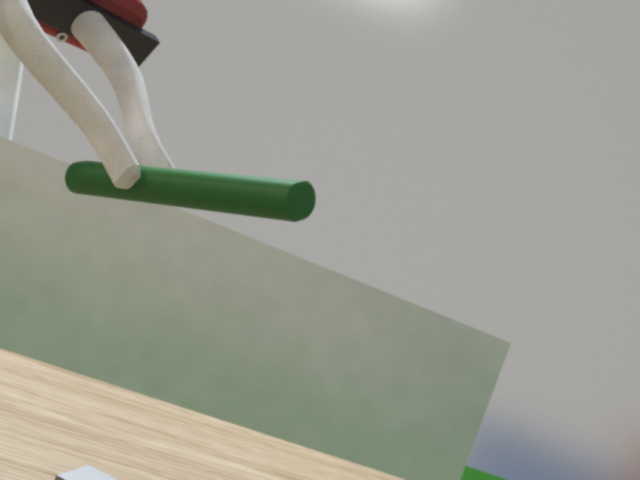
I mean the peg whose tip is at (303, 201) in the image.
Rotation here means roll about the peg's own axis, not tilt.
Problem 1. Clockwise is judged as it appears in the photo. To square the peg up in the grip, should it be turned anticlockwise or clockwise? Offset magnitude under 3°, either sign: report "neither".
Clockwise
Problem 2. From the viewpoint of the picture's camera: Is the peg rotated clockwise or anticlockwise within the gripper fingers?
Anticlockwise
